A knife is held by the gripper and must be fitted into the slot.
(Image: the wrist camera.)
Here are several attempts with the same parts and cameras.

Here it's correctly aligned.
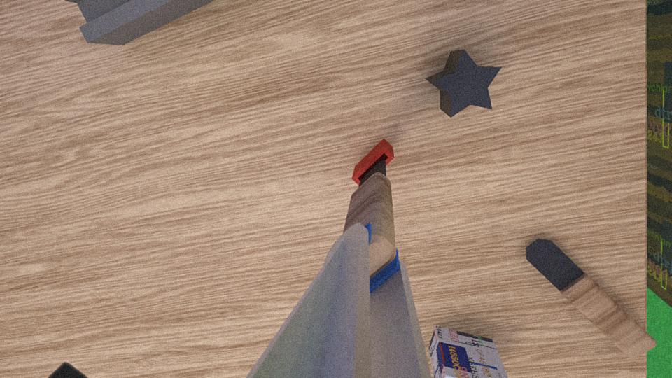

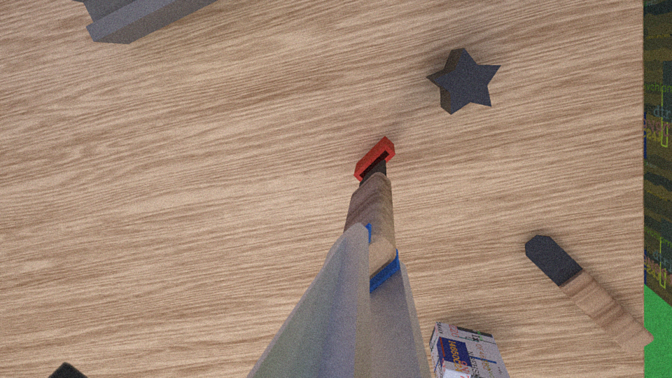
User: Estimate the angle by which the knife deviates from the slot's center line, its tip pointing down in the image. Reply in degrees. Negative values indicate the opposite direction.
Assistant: 0
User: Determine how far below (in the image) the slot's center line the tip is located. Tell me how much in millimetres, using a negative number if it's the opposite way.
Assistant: 0.7
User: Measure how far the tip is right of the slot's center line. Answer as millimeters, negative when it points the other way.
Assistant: -0.7
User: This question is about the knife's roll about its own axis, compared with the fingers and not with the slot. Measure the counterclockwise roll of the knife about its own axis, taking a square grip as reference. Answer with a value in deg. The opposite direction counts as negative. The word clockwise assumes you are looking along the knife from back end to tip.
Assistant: 0
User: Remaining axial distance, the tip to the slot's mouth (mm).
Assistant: Hard to tell from nearly end-on: roughly 0 to 17 mm. A side view would help.

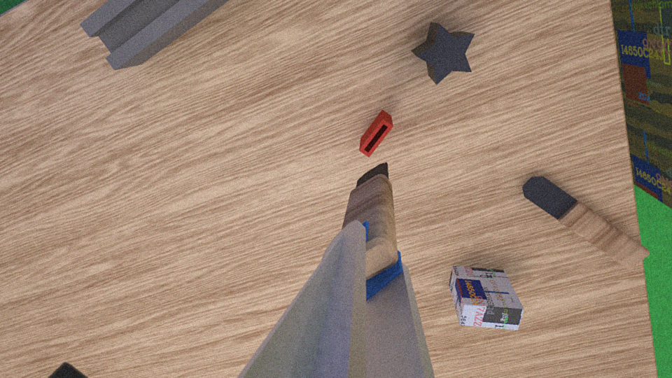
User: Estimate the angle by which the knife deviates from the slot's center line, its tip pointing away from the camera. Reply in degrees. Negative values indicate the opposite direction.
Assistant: 6
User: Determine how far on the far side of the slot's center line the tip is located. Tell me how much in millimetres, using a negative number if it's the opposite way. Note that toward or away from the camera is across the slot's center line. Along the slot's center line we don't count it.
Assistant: 7.0
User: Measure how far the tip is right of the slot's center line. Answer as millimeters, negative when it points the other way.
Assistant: -2.0
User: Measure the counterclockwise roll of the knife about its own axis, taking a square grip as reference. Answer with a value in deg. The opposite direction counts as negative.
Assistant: -12
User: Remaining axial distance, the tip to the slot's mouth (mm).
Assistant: Hard to tell at this size: roughly 26 to 58 mm. A closer look would help.

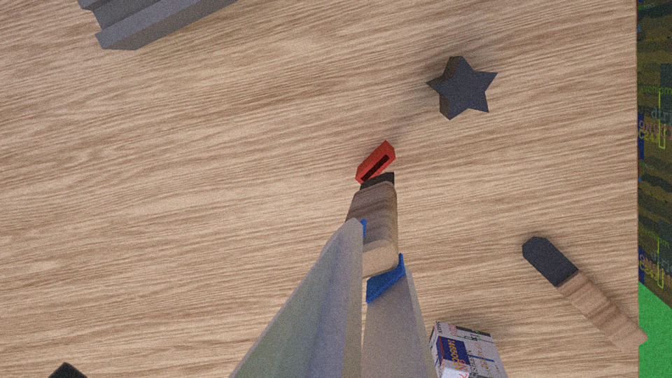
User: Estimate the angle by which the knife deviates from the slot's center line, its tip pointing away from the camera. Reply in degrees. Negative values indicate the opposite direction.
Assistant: 2
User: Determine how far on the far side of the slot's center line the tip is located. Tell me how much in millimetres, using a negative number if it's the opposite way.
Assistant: 1.2
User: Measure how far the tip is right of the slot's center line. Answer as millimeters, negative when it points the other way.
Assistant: 2.4
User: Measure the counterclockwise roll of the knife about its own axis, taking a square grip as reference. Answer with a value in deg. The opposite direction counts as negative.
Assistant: -23
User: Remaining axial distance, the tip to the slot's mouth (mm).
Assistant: Hard to tell at this size: roughly 0 to 24 mm. A closer look would help.
